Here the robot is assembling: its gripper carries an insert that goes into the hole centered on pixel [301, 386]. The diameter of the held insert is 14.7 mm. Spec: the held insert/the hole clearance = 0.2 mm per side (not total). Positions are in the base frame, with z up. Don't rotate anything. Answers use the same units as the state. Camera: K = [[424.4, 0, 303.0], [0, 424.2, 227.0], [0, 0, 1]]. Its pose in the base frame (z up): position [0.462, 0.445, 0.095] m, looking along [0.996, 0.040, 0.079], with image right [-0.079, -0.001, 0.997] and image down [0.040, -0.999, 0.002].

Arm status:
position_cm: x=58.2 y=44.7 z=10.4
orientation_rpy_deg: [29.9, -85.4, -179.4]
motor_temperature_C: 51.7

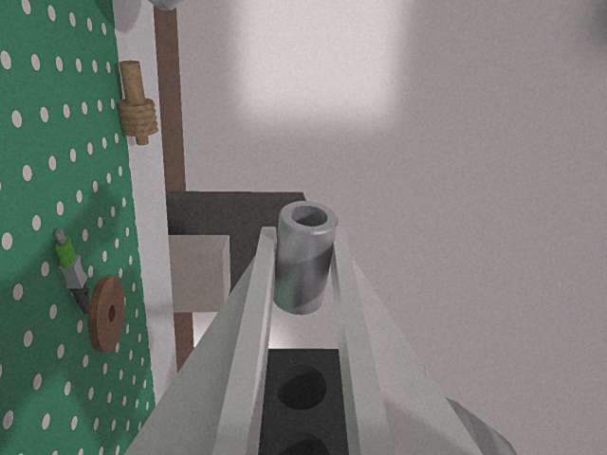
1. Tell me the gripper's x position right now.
58.2 cm

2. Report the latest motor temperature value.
51.7 C

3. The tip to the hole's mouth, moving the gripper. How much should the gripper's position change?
x=0.5 y=-2.7 z=0.1
